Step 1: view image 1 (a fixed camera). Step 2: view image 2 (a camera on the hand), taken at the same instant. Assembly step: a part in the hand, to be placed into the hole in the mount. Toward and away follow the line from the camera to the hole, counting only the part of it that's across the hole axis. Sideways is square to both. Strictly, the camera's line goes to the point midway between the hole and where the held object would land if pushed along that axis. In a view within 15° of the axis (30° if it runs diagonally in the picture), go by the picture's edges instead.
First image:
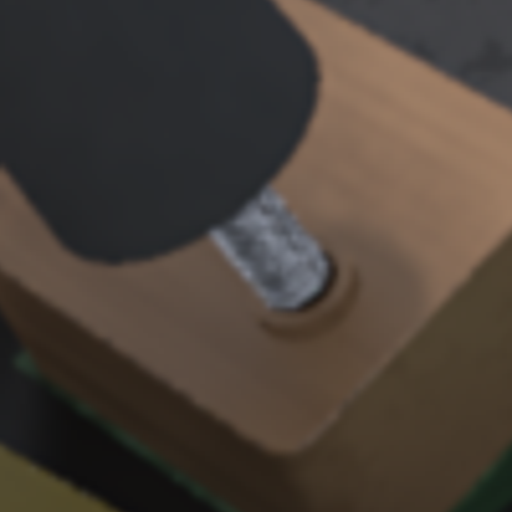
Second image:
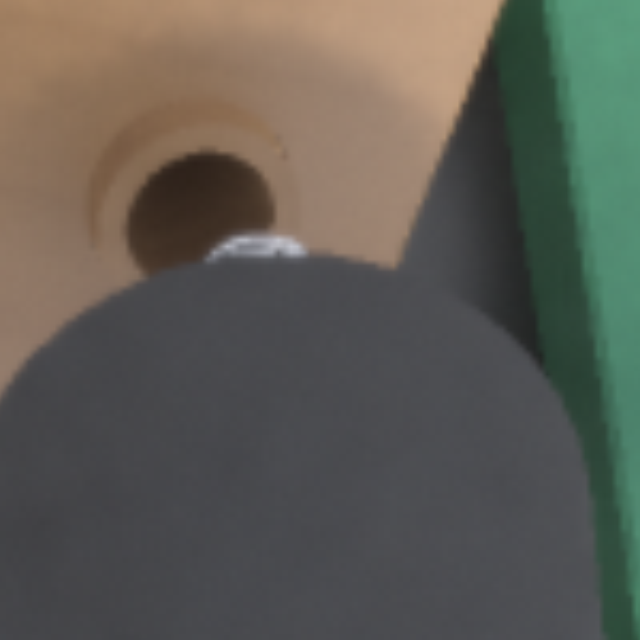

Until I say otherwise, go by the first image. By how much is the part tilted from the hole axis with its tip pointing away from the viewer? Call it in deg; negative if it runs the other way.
-9.4
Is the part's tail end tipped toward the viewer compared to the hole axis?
no
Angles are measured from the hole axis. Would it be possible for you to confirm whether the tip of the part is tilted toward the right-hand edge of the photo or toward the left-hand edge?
It is tilted toward the right-hand edge.
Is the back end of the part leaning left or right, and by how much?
Left, 8.2°
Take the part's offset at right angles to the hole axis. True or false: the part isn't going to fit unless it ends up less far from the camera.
False
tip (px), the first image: (296, 280)
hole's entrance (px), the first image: (299, 280)
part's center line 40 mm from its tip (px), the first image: (96, 30)
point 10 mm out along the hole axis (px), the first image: (268, 223)
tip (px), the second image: (259, 295)
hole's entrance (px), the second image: (200, 222)
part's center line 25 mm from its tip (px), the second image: (277, 557)
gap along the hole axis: 4 mm
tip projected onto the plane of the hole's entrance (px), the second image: (242, 258)
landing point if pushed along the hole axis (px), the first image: (308, 302)
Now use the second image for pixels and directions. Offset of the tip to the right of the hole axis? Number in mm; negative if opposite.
1
